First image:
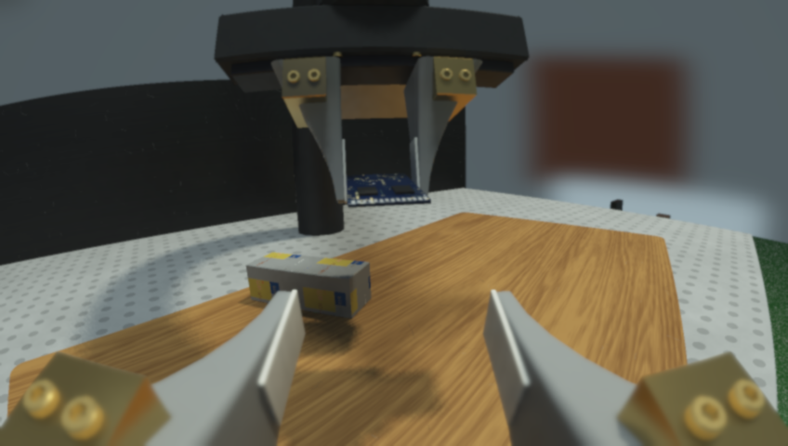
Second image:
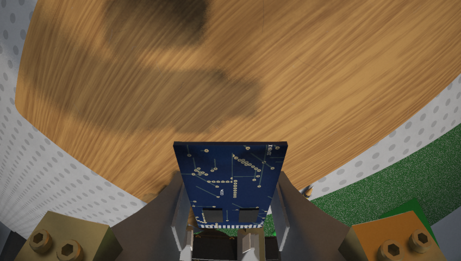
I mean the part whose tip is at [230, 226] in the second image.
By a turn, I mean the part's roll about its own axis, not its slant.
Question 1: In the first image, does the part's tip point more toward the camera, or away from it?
toward
